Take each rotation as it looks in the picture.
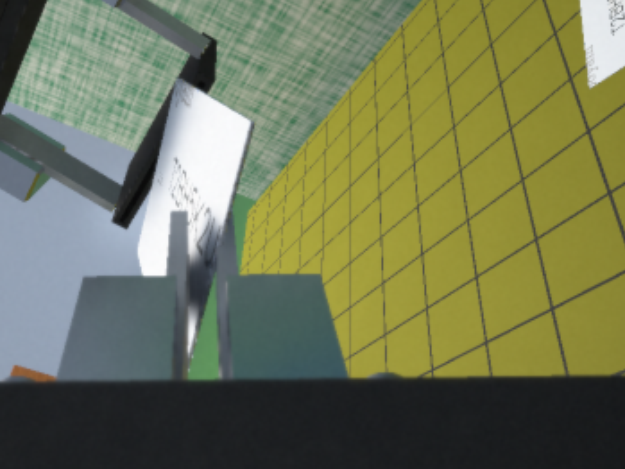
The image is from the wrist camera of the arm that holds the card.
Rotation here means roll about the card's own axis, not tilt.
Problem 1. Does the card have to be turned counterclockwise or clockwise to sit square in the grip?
Counterclockwise
